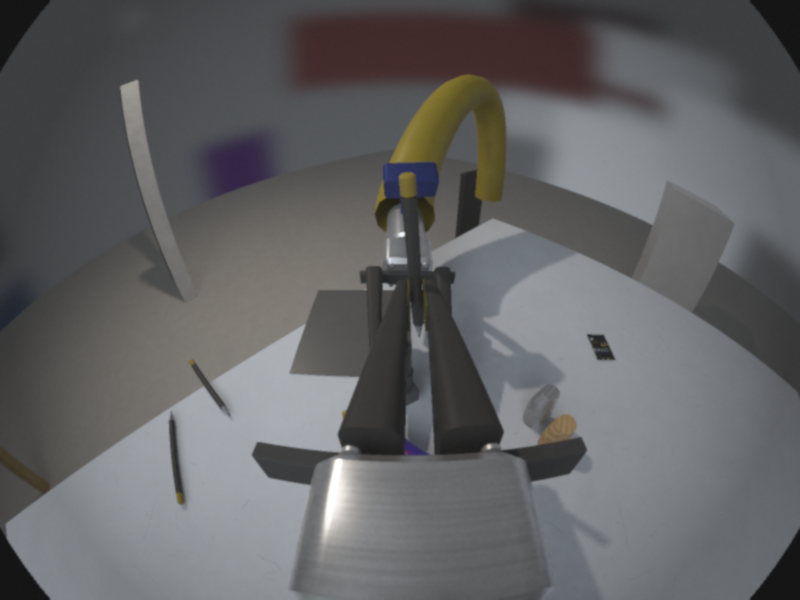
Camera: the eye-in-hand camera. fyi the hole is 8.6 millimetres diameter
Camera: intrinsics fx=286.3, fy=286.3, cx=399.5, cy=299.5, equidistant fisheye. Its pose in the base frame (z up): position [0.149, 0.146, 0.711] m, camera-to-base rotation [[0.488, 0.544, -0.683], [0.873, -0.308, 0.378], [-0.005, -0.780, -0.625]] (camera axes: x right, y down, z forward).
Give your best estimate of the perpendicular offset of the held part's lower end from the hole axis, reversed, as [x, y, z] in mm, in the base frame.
[-17.7, -1.6, 0.0]
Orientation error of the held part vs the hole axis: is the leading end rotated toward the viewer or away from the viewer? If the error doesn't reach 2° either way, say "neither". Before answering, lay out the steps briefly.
Leading end at [419, 337]
50 mm back along its center line: [415, 279]
If it were straight, that would be at [422, 276]
The difference has a component of 3.0 px toward the viewer
At about 0.99 px/mm, that's 3.0 / 0.99 = 3.0 mm
Its tail end leans asin(3.0 / 50) = 3° that way, so its leading end points away from the viewer
=> Away
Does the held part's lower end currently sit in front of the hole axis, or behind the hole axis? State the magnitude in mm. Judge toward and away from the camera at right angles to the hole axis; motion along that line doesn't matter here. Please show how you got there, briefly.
Leading end at [419, 337], hole at [404, 345]
Gap along the axis ≈ 24.3 mm
Pushed straight in, it lands at [418, 359]
Its miss has a component of 14.0 px toward the viewer
Scale that way ≈ 0.99 px/mm
Offset = 14.0 / 0.99 = 14.1 mm
=> 14.1 mm in front
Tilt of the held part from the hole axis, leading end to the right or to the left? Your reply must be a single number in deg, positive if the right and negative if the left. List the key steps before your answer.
Leading end at [419, 337]
50 mm back along its center line: [415, 279]
If it were straight, that would be at [422, 276]
The difference has a component of 7.3 px to the left
At about 1.76 px/mm, that's 7.3 / 1.76 = 4.1 mm
Its tail end leans asin(4.1 / 50) = 5° that way, so its leading end points to the right
=> 5
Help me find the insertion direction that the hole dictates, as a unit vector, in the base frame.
[0.00, 0.00, -1.00]
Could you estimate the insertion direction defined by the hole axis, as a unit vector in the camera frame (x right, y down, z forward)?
[0.01, 0.78, 0.63]
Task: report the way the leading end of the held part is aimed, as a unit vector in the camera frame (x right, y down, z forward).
[0.09, 0.74, 0.67]
